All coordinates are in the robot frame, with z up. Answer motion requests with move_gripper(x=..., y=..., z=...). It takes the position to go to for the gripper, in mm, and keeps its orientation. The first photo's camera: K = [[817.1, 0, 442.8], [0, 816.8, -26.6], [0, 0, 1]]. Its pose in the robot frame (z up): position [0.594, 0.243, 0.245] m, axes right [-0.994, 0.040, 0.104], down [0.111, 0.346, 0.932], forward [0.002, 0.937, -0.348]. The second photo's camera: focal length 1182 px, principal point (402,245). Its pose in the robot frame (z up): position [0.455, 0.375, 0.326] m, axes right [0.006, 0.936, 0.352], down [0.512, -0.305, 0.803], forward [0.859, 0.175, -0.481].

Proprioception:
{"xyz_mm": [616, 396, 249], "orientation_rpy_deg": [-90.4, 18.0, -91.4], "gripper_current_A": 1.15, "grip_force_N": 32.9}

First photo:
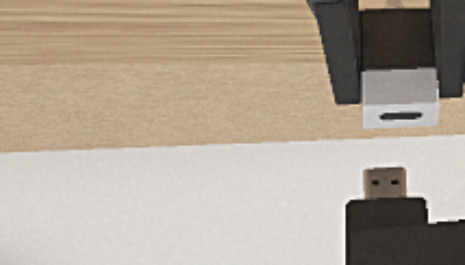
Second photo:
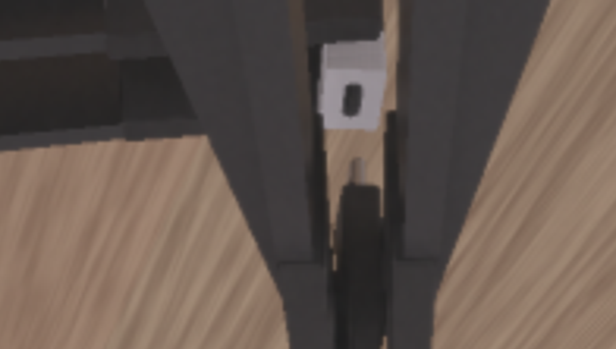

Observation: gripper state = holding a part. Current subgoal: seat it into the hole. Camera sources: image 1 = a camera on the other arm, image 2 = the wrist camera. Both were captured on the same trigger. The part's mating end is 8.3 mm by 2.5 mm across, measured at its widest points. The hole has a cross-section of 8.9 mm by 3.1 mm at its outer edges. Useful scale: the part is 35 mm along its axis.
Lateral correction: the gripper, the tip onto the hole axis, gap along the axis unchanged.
move_gripper(x=612, y=396, z=249)
